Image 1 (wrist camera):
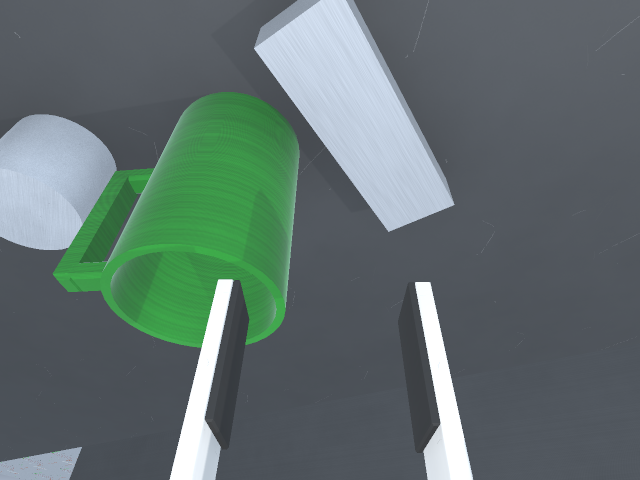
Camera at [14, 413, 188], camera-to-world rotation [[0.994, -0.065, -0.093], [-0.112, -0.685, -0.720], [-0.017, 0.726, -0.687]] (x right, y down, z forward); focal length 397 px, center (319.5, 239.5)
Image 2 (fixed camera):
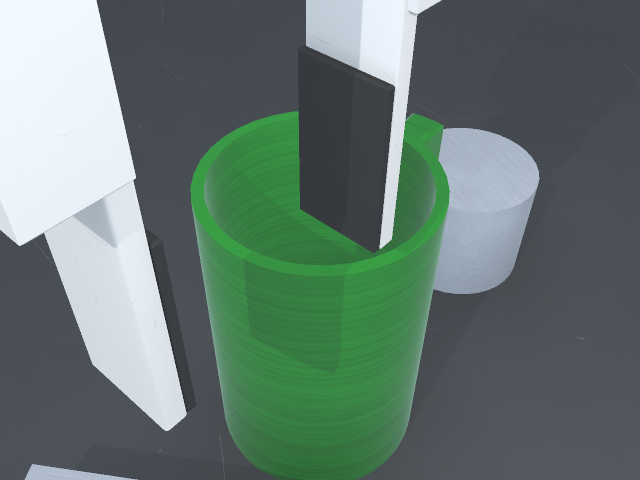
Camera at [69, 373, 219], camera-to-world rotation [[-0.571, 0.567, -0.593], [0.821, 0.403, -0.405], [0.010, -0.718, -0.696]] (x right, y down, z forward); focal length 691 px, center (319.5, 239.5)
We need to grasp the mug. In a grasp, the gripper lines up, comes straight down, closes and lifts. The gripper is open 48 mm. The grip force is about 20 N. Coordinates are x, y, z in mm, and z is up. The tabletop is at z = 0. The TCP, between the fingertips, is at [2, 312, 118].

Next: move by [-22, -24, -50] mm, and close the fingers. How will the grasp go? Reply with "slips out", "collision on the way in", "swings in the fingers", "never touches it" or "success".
success

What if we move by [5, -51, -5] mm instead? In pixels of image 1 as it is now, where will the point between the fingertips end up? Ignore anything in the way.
[347, 362]

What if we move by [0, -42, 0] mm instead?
[335, 364]
